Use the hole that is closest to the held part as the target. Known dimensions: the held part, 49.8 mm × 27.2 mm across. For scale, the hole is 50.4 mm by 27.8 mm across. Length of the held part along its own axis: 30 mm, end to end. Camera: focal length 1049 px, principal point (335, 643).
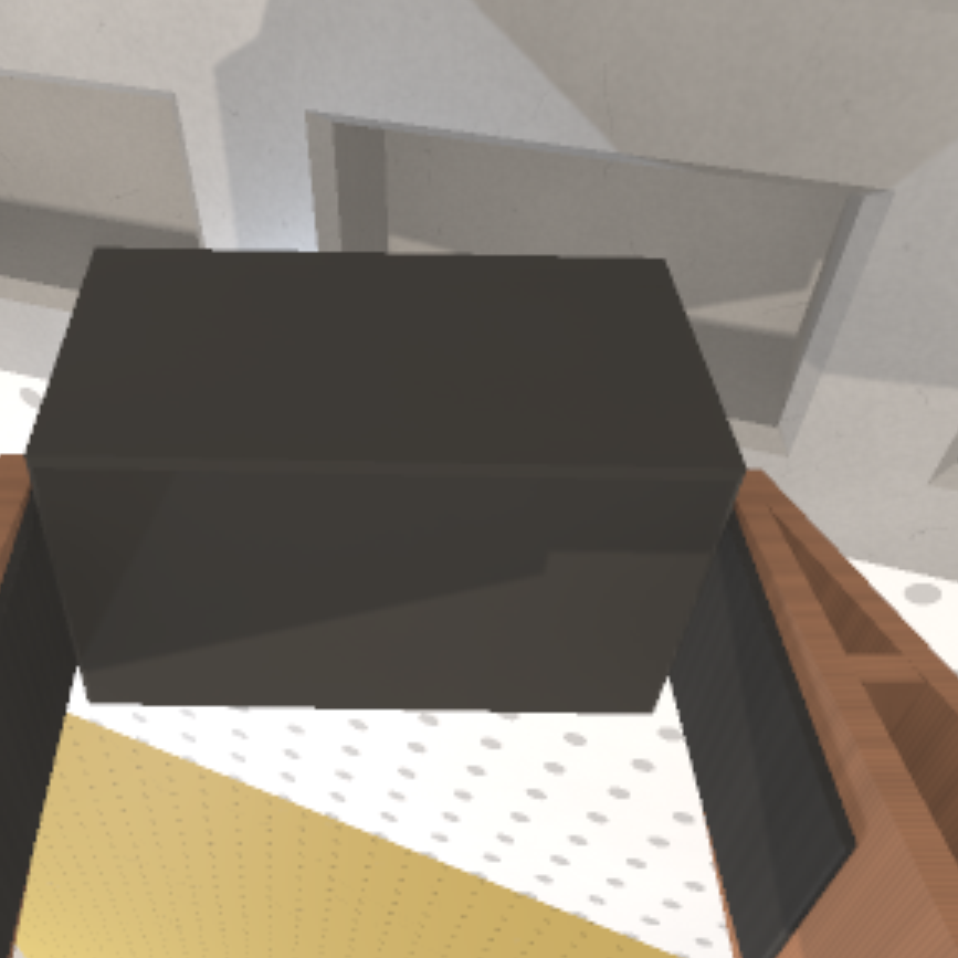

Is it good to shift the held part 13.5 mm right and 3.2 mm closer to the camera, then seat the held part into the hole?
Not yet. Swing the held part's rear end 16.9 deg left and 13.8 deg farther from the camera, pivoting on its leading end. Twist it 3.2 deg counterclockwise, as seen from its rear end. Then make that move, and guide it straight in.
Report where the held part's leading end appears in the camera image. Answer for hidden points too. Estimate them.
(373, 381)
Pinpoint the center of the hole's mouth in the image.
(560, 293)
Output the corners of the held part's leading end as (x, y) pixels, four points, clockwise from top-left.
(103, 250), (654, 261), (596, 490), (140, 481)
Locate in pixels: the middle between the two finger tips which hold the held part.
(376, 545)
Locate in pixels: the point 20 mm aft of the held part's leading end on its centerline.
(375, 517)
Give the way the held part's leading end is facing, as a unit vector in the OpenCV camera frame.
[0.01, -0.74, 0.67]
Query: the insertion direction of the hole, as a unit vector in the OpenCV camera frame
[0.35, -0.78, 0.51]
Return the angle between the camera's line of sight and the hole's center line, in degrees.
37.9
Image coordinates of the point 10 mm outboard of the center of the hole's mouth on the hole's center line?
(535, 355)
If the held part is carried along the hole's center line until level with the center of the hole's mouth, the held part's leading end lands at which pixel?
(433, 263)
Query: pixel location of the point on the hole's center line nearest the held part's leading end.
(510, 417)
